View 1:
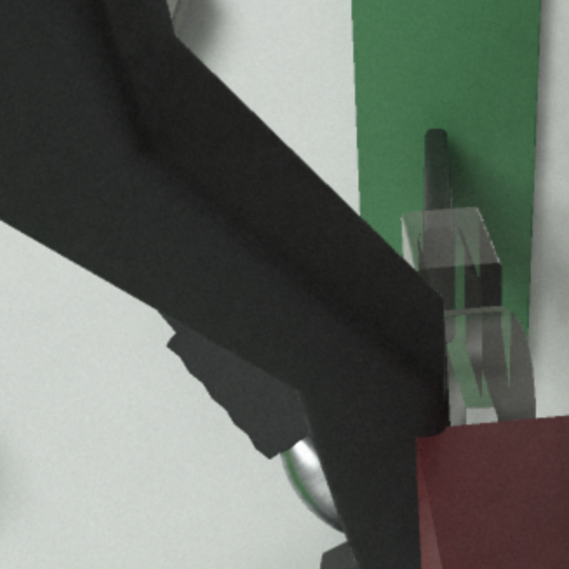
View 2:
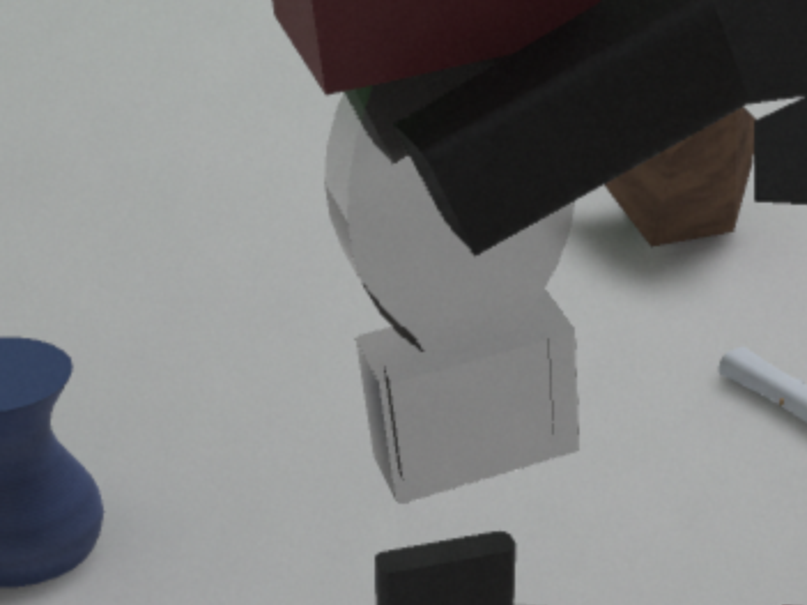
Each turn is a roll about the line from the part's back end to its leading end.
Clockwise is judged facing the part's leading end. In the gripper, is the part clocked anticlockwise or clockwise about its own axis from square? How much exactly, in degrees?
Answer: anticlockwise, 1 degree
